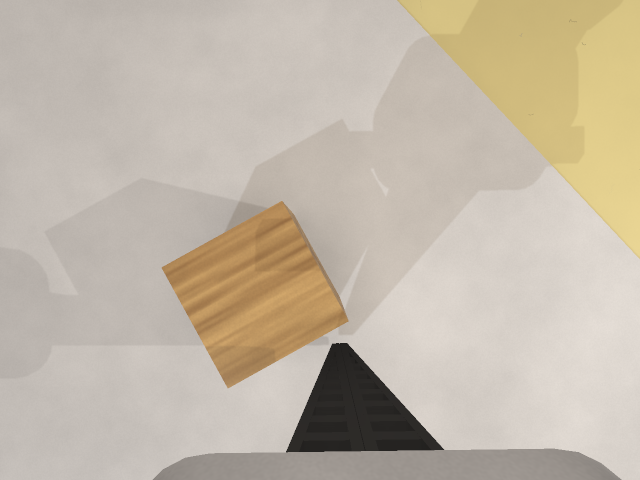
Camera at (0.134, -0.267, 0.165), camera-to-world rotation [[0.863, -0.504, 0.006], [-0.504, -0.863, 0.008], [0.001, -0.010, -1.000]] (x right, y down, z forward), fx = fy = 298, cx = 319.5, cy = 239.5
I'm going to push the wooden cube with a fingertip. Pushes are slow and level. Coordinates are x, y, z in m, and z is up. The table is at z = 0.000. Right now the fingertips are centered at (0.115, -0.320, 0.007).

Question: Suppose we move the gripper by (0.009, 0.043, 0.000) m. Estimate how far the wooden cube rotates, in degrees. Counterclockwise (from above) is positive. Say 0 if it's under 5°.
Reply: 31
